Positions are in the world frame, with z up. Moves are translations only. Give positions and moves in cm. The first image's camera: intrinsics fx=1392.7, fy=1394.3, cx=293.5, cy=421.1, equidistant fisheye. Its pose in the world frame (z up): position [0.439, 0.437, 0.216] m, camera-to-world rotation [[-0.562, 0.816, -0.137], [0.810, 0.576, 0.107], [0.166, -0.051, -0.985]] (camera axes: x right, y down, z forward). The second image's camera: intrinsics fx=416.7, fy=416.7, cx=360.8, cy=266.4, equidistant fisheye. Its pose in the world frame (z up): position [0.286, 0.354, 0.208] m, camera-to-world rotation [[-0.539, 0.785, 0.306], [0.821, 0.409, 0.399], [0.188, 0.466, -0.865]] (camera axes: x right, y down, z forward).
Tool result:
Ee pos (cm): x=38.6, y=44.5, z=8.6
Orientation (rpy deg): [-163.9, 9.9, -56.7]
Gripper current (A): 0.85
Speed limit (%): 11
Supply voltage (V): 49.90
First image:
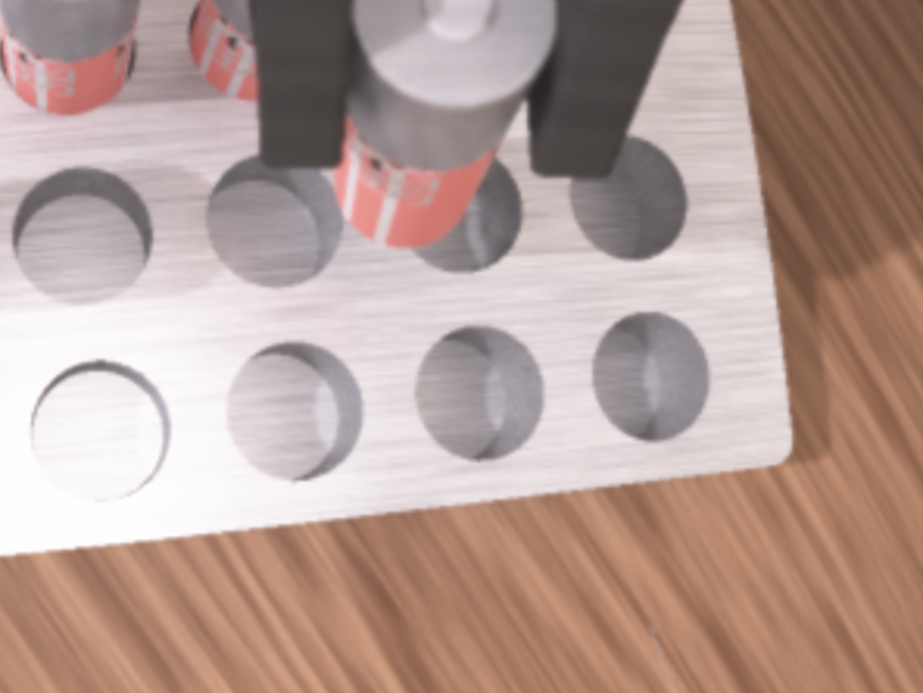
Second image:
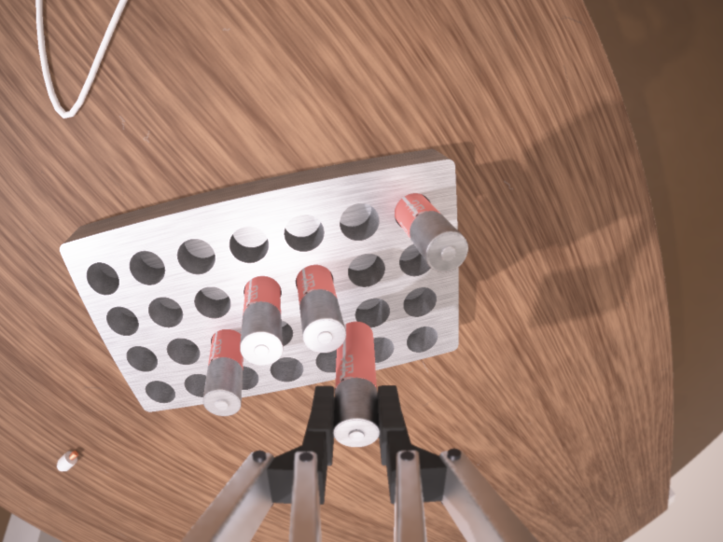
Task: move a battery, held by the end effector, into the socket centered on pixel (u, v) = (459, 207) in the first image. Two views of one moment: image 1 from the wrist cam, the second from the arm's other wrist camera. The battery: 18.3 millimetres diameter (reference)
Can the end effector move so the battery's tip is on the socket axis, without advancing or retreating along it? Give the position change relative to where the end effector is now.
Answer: x=-0.8, y=1.0, z=0.0
